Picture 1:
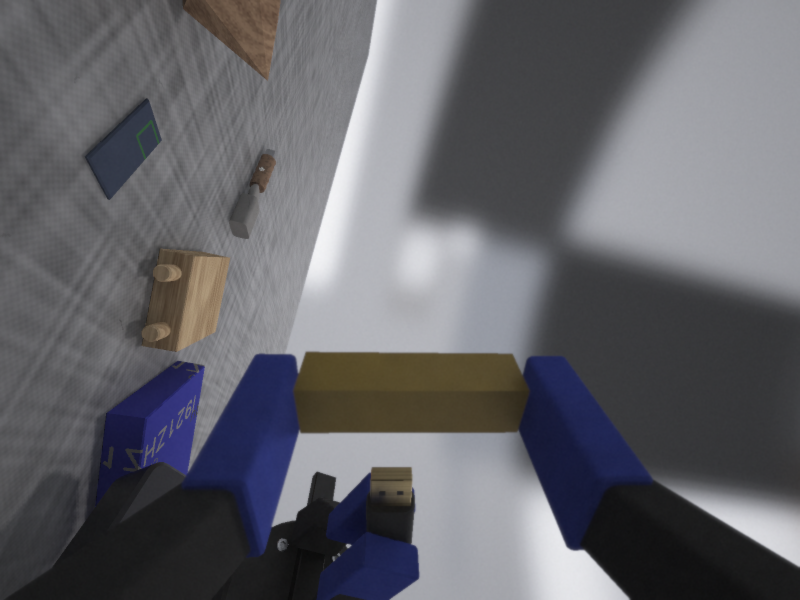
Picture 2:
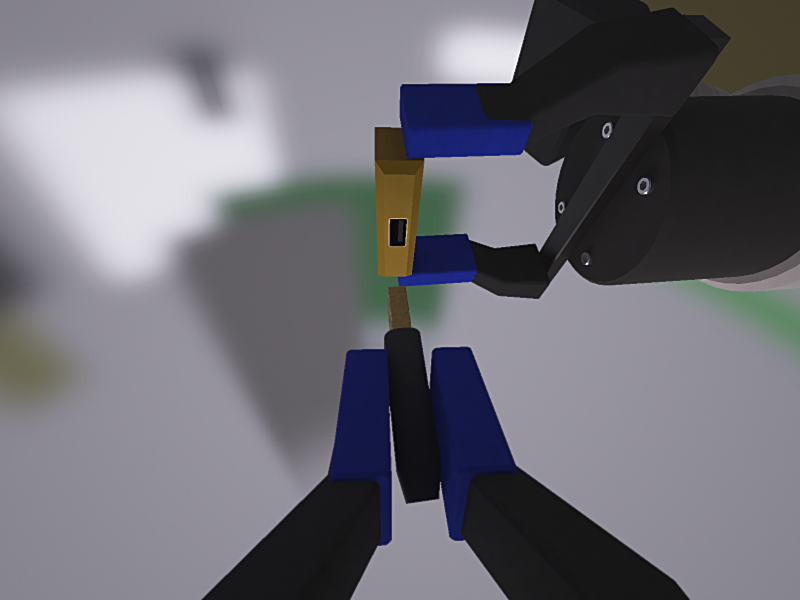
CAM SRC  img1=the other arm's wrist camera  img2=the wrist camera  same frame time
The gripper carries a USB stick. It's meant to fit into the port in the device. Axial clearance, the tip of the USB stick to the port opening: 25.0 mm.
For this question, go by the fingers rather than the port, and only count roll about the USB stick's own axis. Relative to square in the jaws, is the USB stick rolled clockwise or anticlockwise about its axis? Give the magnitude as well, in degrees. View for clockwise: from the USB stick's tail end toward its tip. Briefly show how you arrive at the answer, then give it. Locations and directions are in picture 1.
Across its tip, its midline runs from (371, 473) to (412, 473)
Square in the fingers, that would run from (371, 473) to (412, 473)
So it's rolled about 0°
Final answer: 0°
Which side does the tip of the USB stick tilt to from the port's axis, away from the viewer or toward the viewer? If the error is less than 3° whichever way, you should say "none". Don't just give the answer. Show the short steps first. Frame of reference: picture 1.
Tip at (391, 473)
30 mm back along its center line: (389, 534)
If it were straight, that would be at (389, 526)
The difference has a component of 7.5 px toward the viewer
At about 3.28 px/mm, that's 7.5 / 3.28 = 2.3 mm
Its tail end leans asin(2.3 / 30) = 4° that way, so its tip points away from the viewer
Final answer: away
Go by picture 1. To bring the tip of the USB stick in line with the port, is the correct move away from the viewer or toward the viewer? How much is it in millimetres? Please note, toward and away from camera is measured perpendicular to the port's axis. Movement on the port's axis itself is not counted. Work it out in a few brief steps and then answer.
Picture 1: tip at (391, 473), port at (405, 418)
Picture 2: tip at (395, 298), port at (397, 233)
Let g be the gap along the axis, d the offset away from picture 1's camera, and s the offset to the right in picture 1
s ≈ -3.1 mm
In picture 1 it looks 15.2 mm out along the axis: 0.64 g - 0.77 d - 0.02 s = 15.2
In picture 2 it looks -1.3 mm across the axis (right is positive): -1.0 d = -1.3
Solving: g = 25.2 mm, d = 1.3 mm
Final answer: 1.3 mm toward
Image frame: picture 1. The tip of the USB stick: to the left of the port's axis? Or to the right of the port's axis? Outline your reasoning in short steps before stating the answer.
Tip at (391, 473), port at (405, 418)
Gap along the axis ≈ 25.0 mm
Pushed straight in, it lands at (393, 413)
Its miss has a component of 12.2 px to the left
Scale that way ≈ 3.96 px/mm
Offset = 12.2 / 3.96 = 3.1 mm
Final answer: left
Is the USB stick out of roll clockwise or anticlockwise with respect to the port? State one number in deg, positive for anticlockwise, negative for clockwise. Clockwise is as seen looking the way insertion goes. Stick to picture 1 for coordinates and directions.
0
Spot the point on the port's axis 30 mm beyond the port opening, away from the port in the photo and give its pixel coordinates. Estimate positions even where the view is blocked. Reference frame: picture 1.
(401, 487)
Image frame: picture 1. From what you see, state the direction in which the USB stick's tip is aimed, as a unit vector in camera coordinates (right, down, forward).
[0.04, -0.90, -0.44]
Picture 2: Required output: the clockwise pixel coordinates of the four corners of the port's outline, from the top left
(389, 218), (407, 218), (405, 246), (389, 246)
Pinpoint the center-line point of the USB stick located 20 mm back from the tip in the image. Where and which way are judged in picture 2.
(405, 371)
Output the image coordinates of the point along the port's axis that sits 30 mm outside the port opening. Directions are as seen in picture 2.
(402, 320)
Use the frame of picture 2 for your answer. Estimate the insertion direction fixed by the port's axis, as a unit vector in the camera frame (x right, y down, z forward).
[-0.05, -0.86, 0.51]
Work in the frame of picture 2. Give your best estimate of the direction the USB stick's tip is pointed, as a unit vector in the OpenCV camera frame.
[-0.12, -0.85, 0.51]
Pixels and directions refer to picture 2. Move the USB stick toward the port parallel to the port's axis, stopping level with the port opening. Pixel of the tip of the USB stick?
(393, 226)
